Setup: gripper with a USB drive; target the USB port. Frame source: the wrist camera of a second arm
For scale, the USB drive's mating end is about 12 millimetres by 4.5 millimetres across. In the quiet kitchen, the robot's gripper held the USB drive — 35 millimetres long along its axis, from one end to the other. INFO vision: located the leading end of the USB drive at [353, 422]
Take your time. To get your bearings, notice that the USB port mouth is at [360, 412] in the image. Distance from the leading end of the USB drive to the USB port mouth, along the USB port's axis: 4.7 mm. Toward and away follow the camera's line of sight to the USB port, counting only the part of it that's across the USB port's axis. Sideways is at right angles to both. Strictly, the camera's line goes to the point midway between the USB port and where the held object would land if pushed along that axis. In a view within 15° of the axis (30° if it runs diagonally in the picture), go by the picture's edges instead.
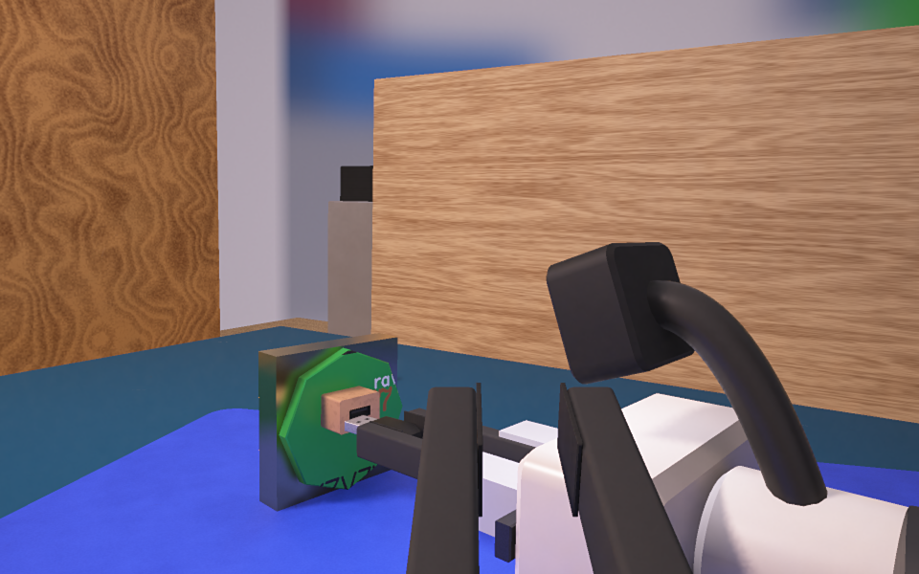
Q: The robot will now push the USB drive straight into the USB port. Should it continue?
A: Not yet. Tilt the USB drive's tail end 4 degrees down in the image and 6 degrees toward the camera, pivoting on its tip. Move the USB drive 5.2 mm up in the image and 5.6 mm away from the camera. Then push it straight in.
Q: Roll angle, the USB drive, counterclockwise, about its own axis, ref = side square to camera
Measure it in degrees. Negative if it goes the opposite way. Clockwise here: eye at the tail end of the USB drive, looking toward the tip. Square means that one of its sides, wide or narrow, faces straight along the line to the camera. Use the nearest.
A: 25
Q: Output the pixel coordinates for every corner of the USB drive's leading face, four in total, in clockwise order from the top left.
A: [344, 421], [363, 414], [363, 424], [344, 431]
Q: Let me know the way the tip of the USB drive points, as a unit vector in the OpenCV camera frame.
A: [-0.82, -0.08, 0.56]
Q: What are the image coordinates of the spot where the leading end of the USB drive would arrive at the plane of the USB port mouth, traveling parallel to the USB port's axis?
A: [347, 420]
